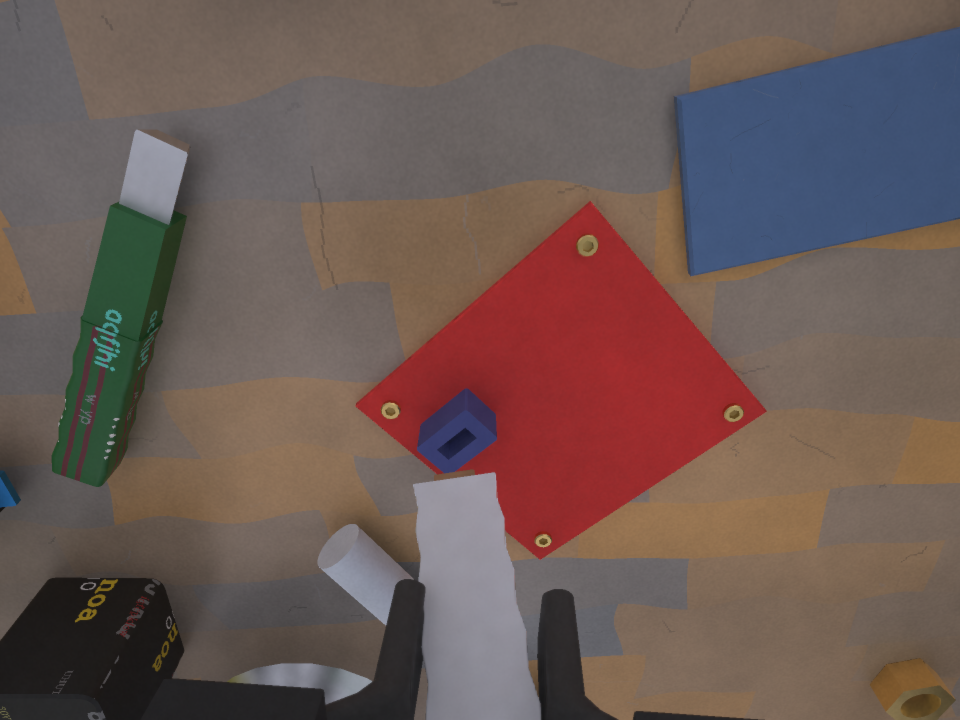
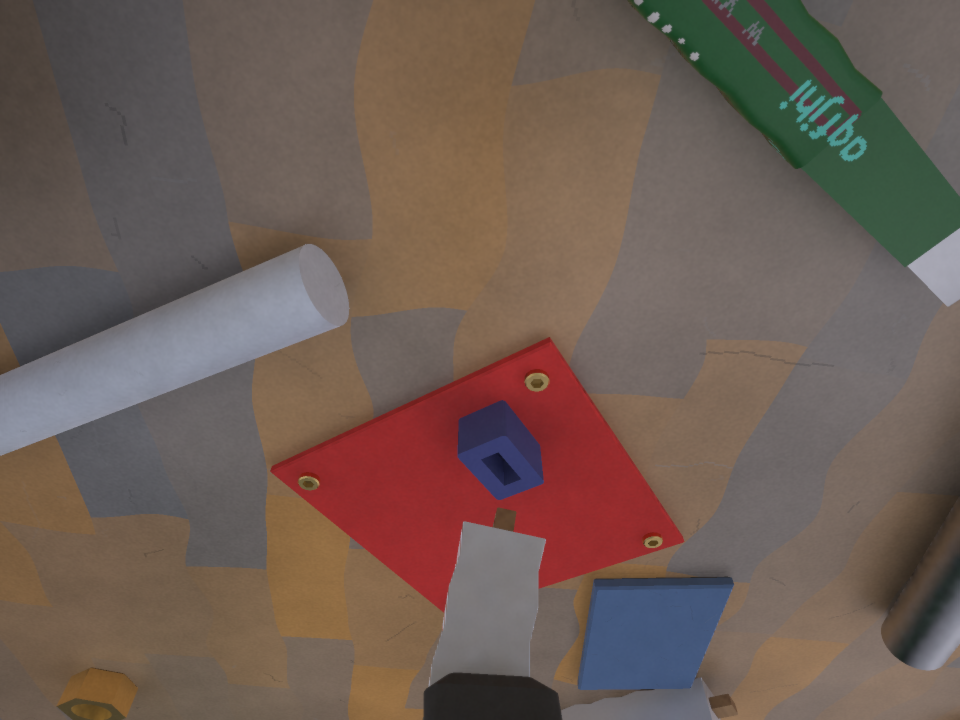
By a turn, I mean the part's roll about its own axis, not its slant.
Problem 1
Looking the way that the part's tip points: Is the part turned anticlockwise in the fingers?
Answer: Yes

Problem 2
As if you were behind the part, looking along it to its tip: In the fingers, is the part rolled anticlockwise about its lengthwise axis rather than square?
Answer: Yes

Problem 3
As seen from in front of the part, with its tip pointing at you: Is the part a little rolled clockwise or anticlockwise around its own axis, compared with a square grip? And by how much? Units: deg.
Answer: 5.9° clockwise

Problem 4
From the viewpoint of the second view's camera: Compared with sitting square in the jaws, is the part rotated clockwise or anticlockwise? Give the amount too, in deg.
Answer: 5.9° anticlockwise
